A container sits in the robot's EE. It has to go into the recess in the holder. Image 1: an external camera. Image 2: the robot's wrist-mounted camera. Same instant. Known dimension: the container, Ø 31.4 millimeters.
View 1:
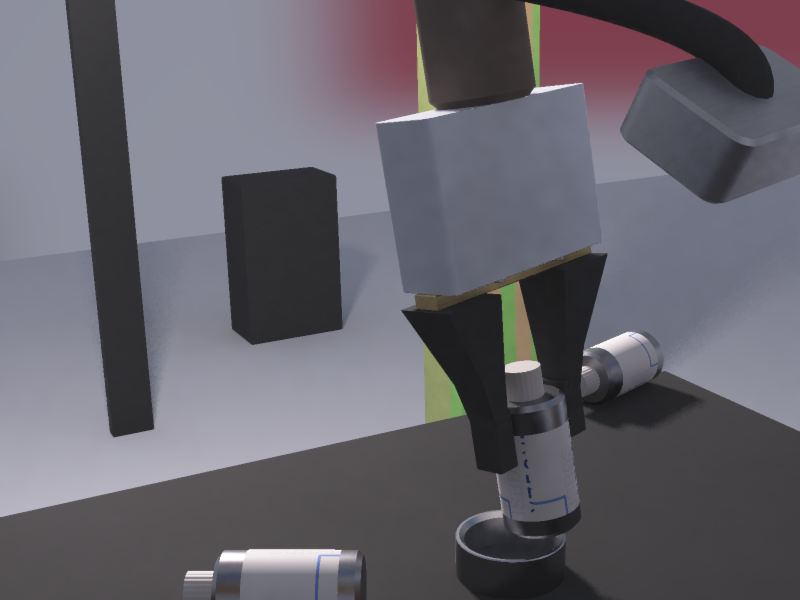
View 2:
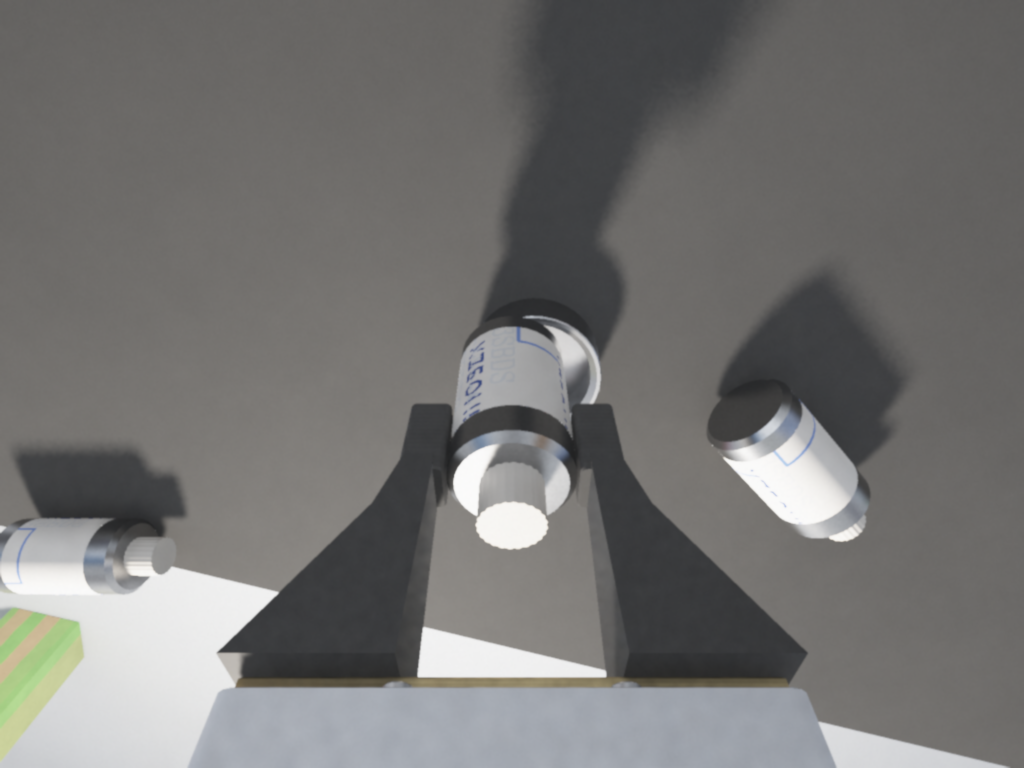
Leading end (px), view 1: (543, 523)
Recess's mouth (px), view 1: (510, 534)
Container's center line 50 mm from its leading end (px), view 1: (526, 407)
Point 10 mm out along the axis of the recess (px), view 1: (510, 511)
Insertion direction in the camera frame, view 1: [0.03, 0.96, 0.28]
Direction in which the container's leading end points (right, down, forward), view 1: [0.16, 0.96, 0.21]
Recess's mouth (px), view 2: (533, 379)
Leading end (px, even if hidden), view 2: (512, 356)
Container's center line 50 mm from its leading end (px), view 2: (512, 470)
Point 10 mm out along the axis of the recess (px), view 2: (533, 394)
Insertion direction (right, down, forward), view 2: [0.05, -0.48, 0.88]
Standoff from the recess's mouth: 0.006 m
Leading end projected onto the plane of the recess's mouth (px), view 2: (513, 348)
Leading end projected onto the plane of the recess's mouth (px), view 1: (543, 537)
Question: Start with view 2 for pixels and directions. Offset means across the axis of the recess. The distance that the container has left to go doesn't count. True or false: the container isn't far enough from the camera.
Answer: True
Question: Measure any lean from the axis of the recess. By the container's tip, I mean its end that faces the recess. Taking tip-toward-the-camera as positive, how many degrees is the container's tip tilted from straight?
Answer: 8 degrees
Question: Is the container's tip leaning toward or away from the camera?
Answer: It's leaning toward the camera.
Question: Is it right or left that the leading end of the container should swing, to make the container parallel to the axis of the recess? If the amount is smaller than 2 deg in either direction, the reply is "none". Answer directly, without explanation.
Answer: Right
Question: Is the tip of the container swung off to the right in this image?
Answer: No.
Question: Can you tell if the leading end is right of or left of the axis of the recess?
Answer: Left
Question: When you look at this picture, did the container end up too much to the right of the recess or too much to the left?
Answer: left
